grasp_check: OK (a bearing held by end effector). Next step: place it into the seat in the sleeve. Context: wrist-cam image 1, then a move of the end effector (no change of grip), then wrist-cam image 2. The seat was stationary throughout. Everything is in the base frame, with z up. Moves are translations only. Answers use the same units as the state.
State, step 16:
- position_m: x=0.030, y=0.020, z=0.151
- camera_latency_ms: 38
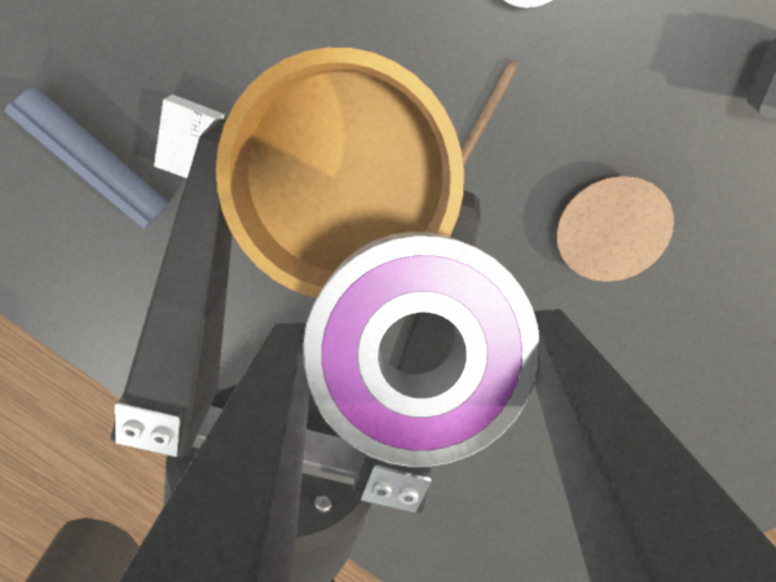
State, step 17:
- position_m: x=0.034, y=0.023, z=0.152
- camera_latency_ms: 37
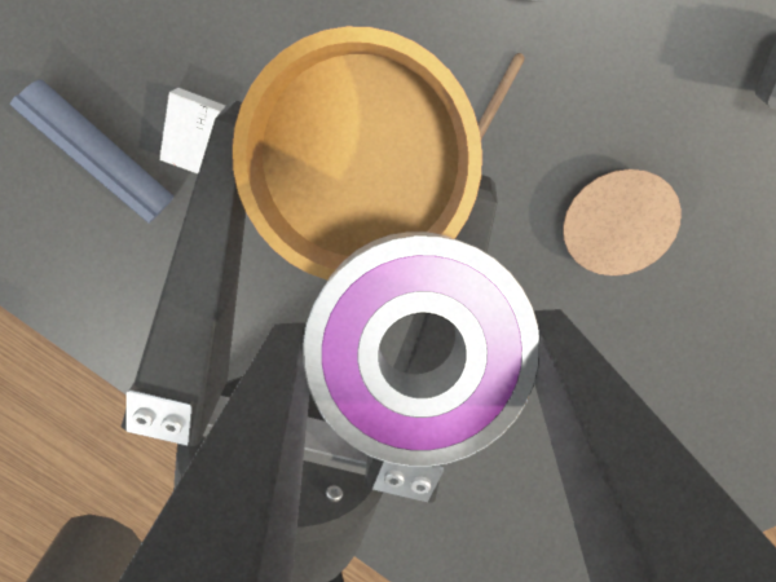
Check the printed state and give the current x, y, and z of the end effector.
x=0.034, y=0.023, z=0.152
